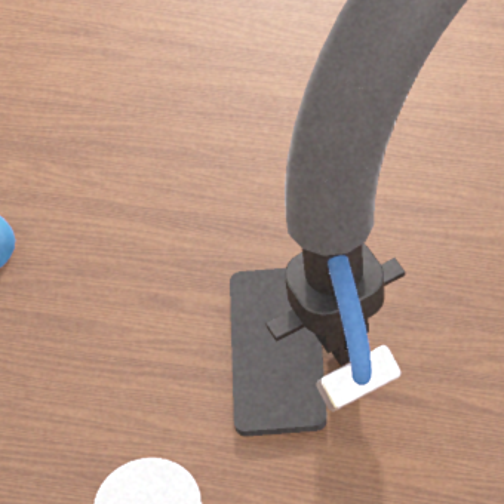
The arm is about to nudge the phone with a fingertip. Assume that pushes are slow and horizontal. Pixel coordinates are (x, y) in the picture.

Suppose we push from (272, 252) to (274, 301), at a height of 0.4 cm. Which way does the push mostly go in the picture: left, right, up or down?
down

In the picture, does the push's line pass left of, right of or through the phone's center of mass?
Through it

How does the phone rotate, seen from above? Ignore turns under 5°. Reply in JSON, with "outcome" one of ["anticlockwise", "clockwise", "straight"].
{"outcome": "straight"}
